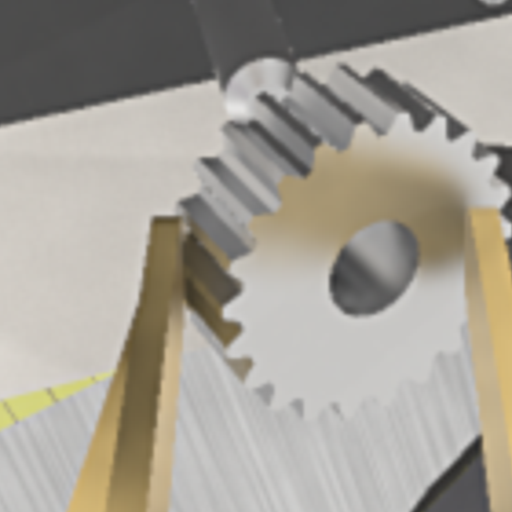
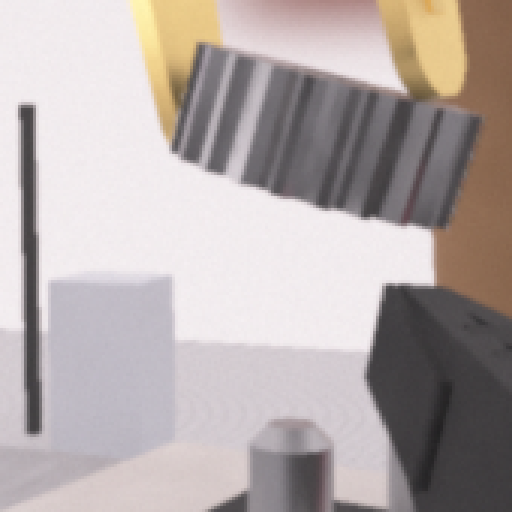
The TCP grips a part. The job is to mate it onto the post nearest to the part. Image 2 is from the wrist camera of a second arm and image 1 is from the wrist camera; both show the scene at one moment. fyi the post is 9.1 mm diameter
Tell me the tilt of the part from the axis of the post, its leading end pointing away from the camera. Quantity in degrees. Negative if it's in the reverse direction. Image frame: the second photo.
5

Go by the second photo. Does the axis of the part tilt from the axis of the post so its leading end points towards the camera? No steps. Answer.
no
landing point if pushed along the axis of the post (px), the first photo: (266, 80)

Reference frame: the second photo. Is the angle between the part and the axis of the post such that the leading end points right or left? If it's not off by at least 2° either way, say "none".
left
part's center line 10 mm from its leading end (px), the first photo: (367, 261)
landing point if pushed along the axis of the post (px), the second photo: (304, 417)
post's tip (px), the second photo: (291, 423)

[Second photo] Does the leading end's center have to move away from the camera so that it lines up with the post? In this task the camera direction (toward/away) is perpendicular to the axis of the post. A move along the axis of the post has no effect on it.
no

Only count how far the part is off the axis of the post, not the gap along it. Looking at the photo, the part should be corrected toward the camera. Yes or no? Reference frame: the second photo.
Yes
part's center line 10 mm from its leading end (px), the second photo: (335, 91)

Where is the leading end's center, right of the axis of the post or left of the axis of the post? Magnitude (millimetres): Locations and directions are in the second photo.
1.4 mm right

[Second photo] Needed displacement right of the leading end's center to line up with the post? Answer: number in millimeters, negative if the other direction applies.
-1.4
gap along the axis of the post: 24.9 mm
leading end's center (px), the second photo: (307, 185)
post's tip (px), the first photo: (268, 104)
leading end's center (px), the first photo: (315, 211)
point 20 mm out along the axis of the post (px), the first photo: (306, 208)
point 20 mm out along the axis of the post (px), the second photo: (293, 234)

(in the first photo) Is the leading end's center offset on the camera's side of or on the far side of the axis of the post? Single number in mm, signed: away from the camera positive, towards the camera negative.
-2.9

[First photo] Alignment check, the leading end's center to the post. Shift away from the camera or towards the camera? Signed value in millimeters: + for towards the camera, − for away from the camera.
-2.9
